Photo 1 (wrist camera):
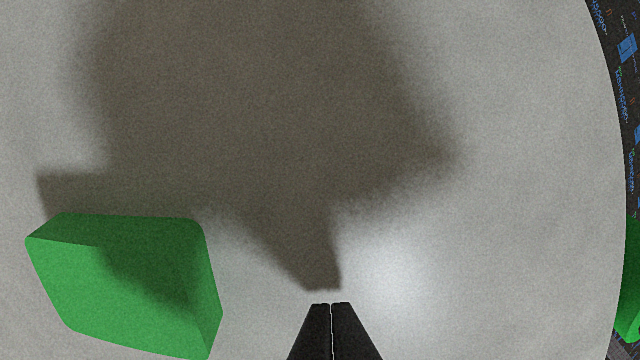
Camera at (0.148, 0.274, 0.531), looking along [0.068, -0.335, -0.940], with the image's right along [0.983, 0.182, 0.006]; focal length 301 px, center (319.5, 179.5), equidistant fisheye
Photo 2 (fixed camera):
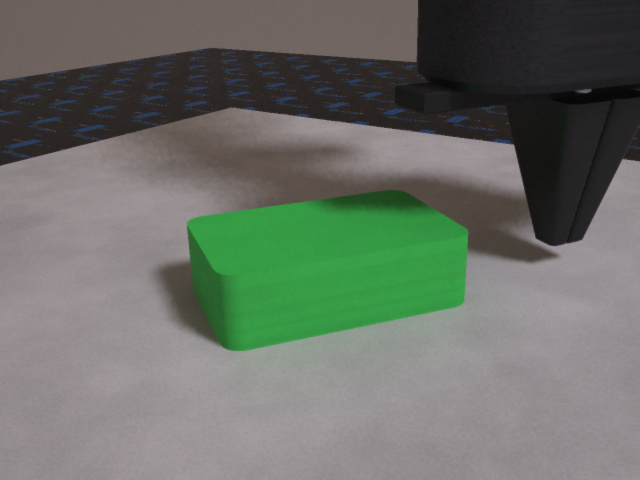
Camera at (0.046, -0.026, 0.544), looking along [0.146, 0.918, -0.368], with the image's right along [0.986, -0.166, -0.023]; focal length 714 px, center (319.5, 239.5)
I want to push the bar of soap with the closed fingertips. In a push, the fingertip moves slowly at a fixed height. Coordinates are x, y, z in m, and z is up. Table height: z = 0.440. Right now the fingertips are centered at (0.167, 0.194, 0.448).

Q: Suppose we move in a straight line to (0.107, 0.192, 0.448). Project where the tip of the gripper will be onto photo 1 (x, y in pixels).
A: (176, 285)

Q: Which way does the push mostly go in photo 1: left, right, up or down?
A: left

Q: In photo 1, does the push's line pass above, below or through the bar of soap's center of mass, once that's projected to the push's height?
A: Through it

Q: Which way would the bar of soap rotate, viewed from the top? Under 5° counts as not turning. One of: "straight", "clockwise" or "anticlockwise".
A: straight

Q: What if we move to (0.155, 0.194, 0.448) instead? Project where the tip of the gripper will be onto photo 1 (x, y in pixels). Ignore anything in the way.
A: (296, 305)

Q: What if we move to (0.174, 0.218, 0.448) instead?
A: (364, 262)
